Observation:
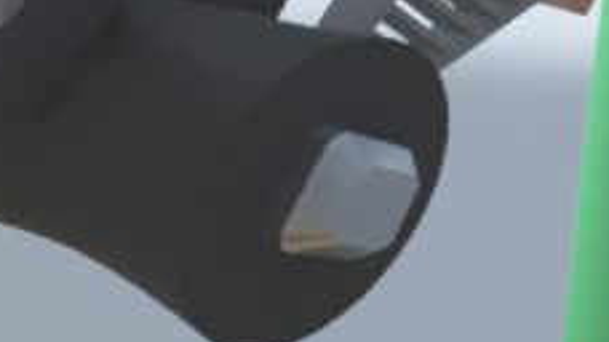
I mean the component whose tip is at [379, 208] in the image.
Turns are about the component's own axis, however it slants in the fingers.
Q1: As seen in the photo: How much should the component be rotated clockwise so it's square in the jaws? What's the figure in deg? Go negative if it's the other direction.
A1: 8
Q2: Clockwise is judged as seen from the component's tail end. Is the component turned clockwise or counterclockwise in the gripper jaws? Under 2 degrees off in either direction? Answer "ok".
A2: Clockwise
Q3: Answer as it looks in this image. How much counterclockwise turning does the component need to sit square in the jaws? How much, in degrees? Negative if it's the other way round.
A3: -8
